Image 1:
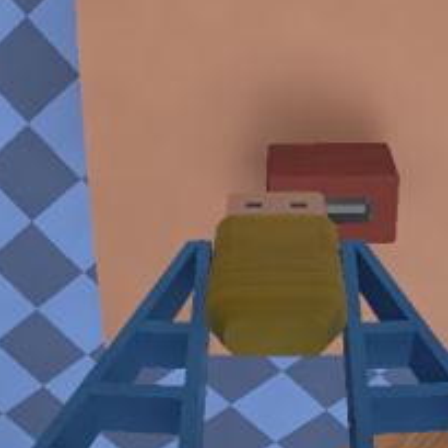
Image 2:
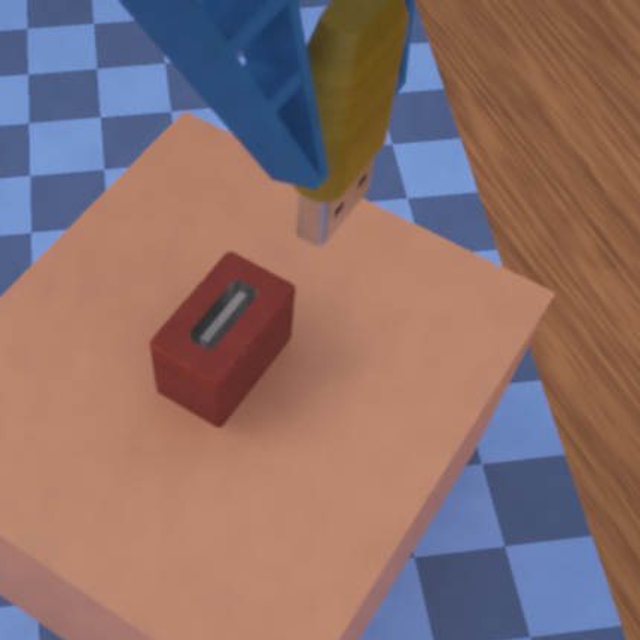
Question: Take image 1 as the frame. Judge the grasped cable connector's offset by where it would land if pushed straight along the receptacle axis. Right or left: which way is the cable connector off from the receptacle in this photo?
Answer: It's off to the left.

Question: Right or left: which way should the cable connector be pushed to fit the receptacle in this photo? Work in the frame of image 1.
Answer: It should be pushed to the right.

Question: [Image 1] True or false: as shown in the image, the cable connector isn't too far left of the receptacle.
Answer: False

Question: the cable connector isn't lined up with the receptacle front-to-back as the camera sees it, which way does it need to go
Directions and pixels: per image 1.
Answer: back, away from the camera
